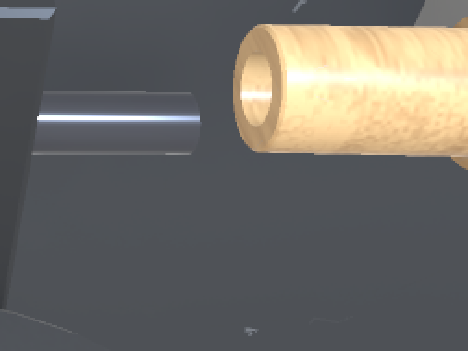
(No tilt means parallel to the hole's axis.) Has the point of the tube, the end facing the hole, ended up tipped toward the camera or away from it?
Away from it
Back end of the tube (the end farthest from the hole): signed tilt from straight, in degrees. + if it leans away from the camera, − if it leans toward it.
-2.5°
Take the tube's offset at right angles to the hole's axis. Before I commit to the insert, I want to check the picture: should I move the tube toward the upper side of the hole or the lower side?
Move it toward the upper side in the picture.
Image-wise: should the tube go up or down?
Up
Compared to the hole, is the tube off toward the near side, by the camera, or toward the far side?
Toward the far side, 22.8 mm.
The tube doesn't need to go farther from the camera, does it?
No, it doesn't.
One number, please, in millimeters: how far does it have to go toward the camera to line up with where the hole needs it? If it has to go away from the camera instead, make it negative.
+22.8 mm
